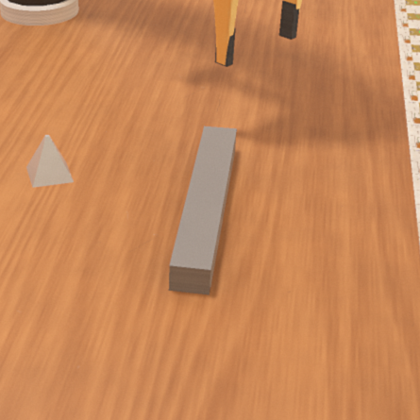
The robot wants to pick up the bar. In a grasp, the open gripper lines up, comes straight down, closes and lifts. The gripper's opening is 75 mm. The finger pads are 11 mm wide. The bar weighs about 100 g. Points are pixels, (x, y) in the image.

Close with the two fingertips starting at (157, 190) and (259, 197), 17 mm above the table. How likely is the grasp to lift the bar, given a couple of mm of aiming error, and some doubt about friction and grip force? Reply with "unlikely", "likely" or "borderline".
likely
